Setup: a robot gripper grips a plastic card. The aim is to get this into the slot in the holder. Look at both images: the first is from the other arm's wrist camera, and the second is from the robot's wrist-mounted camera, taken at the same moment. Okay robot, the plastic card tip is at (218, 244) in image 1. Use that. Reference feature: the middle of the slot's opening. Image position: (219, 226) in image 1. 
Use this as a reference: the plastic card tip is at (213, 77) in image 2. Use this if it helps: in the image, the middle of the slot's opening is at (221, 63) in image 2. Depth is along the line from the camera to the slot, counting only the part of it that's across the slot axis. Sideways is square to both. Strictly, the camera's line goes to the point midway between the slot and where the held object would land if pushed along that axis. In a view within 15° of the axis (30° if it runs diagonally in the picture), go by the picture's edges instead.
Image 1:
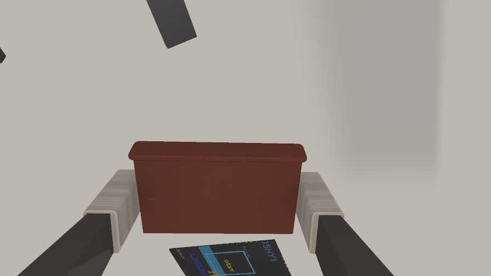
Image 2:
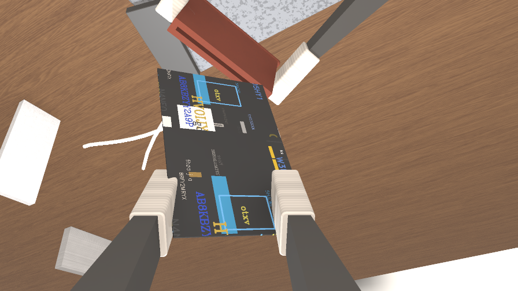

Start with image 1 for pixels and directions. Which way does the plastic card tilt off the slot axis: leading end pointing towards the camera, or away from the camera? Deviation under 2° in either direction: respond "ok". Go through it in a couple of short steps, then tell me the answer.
Leading end at (218, 244)
10 mm back along its center line: (226, 260)
If it were straight, that would be at (218, 260)
The difference has a component of 1.0 px towards the camera
At about 1.68 px/mm, that's 1.0 / 1.68 = 0.6 mm
Its rear end leans asin(0.6 / 10) = 3° that way, so its leading end points away from the camera
Answer: Away

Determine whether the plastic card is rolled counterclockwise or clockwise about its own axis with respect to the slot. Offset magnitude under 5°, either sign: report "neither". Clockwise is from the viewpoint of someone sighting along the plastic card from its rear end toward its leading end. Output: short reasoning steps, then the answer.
Across its leading end, its midline runs from (171, 248) to (271, 239)
Matched to the slot, that would run from (166, 261) to (272, 227)
So it's rolled about 17° counterclockwise
Answer: Counterclockwise

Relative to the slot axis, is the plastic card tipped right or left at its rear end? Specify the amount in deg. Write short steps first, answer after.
Leading end at (218, 244)
10 mm back along its center line: (226, 260)
If it were straight, that would be at (218, 260)
The difference has a component of 8.6 px right
At about 2.19 px/mm, that's 8.6 / 2.19 = 3.9 mm
Its rear end leans asin(3.9 / 10) = 23° that way, so its leading end points left
Answer: 23° right

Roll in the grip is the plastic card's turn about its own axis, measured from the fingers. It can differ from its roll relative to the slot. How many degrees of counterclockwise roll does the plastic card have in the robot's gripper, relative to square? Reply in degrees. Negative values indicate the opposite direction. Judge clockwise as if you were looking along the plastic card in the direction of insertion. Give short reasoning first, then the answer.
Across its leading end, its midline runs from (171, 248) to (271, 239)
Square in the fingers, that would run from (181, 235) to (263, 256)
So it's rolled about 20° clockwise
Answer: -20

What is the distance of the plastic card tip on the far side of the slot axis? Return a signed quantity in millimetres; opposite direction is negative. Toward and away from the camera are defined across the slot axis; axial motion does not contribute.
+2.5

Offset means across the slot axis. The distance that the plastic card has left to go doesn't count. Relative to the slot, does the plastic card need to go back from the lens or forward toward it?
Forward toward the lens, 2.5 mm.
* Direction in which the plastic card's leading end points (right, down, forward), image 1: [-0.36, -0.83, -0.41]
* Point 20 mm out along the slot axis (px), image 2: (213, 82)
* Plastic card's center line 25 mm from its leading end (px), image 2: (221, 113)
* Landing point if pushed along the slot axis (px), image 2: (218, 65)
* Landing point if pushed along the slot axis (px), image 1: (218, 222)
